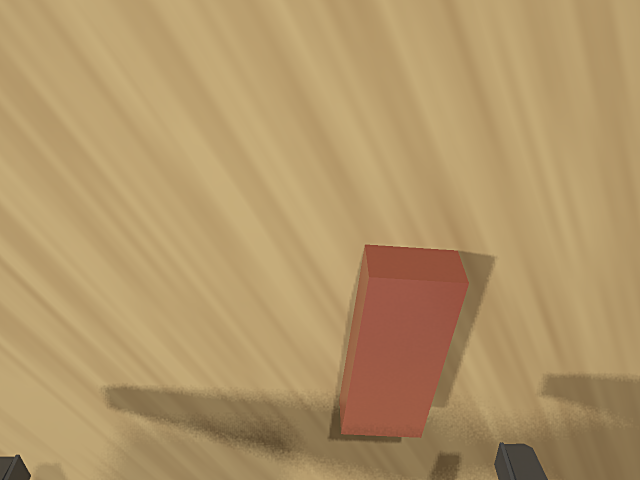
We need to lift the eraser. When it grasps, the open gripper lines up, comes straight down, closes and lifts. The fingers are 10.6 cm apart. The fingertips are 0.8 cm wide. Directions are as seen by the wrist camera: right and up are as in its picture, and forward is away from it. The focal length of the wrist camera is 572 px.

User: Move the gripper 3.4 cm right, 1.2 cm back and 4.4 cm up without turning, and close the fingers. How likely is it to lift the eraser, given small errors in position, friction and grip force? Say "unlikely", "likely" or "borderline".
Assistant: borderline

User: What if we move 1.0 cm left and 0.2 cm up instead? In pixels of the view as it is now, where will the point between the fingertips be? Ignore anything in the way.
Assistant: [215, 448]

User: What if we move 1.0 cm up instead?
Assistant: [258, 415]

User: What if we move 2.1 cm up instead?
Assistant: [260, 367]

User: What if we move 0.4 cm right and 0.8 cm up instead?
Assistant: [278, 424]

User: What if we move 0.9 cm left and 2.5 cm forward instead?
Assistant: [237, 423]

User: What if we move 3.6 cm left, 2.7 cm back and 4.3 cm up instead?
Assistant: [41, 273]
